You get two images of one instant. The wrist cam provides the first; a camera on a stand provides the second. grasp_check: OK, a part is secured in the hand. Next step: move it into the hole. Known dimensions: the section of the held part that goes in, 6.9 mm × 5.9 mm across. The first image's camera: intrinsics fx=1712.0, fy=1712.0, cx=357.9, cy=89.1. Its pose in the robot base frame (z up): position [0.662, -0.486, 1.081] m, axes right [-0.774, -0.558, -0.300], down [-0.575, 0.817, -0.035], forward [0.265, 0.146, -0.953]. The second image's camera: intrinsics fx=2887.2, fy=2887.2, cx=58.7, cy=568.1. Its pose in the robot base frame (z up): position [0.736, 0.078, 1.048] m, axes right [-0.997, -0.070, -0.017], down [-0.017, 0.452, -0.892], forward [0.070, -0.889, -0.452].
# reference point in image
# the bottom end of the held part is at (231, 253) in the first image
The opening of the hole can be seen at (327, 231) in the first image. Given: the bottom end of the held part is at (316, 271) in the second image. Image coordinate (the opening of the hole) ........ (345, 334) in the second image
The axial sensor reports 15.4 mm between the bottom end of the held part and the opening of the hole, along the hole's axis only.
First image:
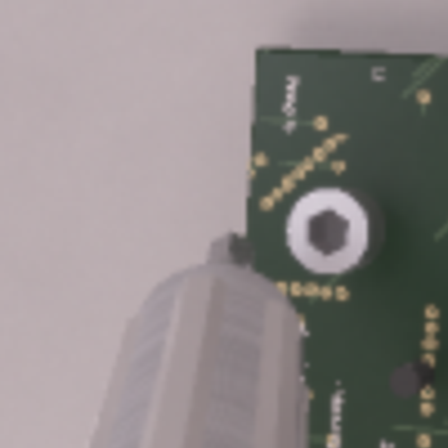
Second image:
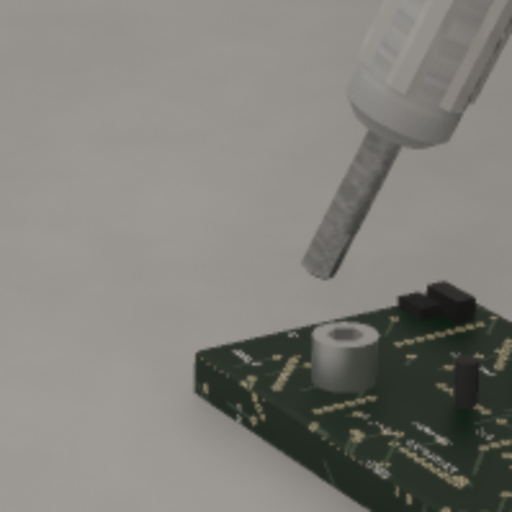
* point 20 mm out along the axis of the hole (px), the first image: (281, 238)
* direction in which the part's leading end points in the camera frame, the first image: [-0.02, -0.23, 0.97]
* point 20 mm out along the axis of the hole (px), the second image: (348, 234)
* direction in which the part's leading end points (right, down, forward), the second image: [-0.39, 0.79, 0.48]
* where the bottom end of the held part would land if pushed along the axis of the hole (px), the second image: (314, 349)
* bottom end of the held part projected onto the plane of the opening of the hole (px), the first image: (270, 247)
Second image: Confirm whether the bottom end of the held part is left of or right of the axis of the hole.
left
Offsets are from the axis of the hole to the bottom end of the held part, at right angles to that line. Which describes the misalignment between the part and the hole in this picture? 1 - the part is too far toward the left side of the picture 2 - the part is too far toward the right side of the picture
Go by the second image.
1
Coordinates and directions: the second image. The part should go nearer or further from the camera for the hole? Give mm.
Further, 7.4 mm.
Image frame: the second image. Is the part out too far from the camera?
No
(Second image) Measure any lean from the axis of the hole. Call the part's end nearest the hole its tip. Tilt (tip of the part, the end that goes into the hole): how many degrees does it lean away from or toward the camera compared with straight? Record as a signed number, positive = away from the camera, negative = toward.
2°
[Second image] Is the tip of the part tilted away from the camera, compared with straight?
Yes
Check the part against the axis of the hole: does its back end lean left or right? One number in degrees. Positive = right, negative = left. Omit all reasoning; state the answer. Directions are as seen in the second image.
24
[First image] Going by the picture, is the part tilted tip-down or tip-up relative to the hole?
tip-up
